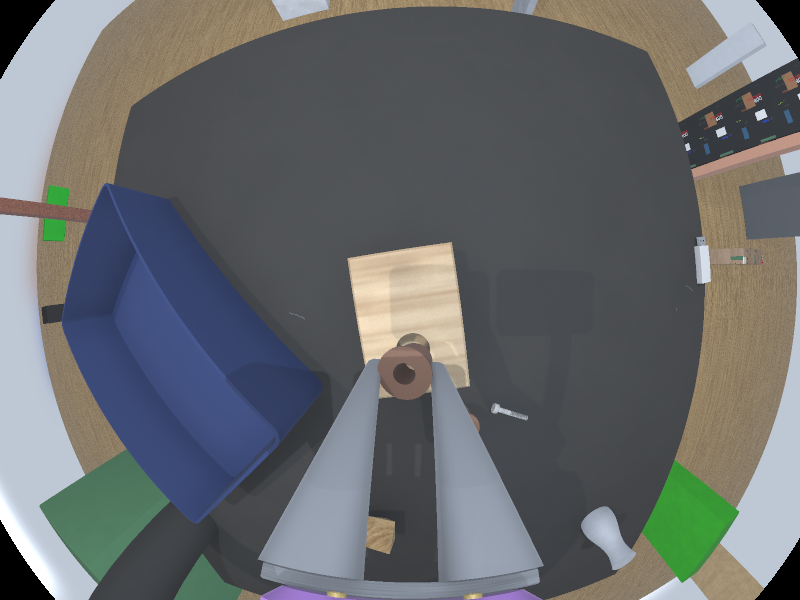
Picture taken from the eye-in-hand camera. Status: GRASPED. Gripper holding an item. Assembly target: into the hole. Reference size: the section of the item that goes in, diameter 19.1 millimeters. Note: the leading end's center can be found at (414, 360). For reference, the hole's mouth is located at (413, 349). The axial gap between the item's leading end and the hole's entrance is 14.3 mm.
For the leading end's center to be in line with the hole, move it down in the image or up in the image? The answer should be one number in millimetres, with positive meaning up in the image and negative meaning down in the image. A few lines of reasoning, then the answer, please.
Leading end at (414, 360), hole at (413, 349)
Gap along the axis ≈ 14.3 mm
Pushed straight in, it lands at (414, 353)
Its miss has a component of 3.6 px down in the image
Scale that way ≈ 1.67 px/mm
Offset = 3.6 / 1.67 = 2.2 mm
So: 2.2

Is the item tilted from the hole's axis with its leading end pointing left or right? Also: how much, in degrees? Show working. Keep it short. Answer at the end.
Leading end at (414, 360)
20 mm back along its center line: (405, 372)
If it were straight, that would be at (414, 372)
The difference has a component of 8.8 px left
At about 2.18 px/mm, that's 8.8 / 2.18 = 4.0 mm
Its back end leans asin(4.0 / 20) = 12° that way, so its leading end points right
So: right, 12°

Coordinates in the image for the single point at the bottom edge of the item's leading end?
(414, 377)

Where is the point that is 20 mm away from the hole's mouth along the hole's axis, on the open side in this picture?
(412, 359)

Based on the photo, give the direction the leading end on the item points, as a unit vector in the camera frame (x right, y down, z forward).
[0.24, -0.08, 0.97]

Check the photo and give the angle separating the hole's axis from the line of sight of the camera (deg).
15°

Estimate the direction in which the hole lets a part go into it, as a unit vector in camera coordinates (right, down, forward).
[0.04, -0.08, 1.00]

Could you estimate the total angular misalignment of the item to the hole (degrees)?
12°
